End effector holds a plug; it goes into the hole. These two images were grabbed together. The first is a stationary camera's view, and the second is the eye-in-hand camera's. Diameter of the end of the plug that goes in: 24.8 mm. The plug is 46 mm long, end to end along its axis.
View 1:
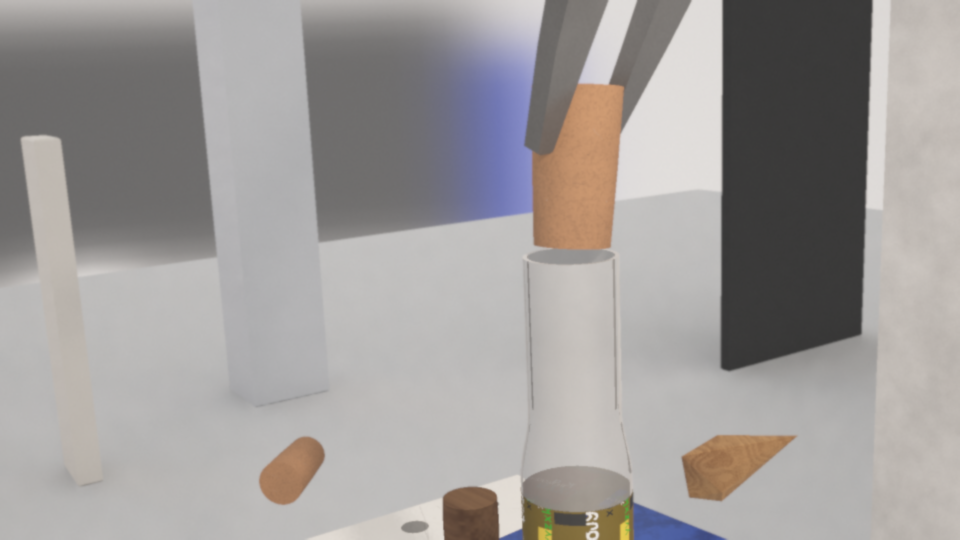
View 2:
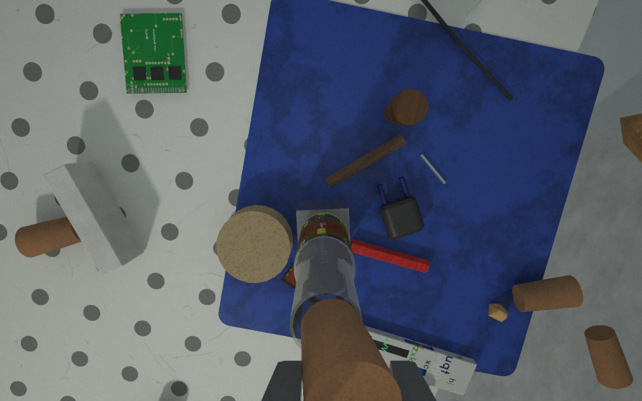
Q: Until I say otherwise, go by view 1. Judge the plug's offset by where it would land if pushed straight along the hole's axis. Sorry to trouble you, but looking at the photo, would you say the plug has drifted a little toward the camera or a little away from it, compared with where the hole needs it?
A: away
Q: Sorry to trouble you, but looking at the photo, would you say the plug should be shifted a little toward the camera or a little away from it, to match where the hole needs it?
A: toward
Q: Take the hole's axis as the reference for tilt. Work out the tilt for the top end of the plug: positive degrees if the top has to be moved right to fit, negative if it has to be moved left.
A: -3°
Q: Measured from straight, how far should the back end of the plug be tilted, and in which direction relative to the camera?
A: 5°, toward the camera
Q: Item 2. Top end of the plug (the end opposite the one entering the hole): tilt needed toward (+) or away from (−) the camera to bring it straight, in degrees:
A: 5°
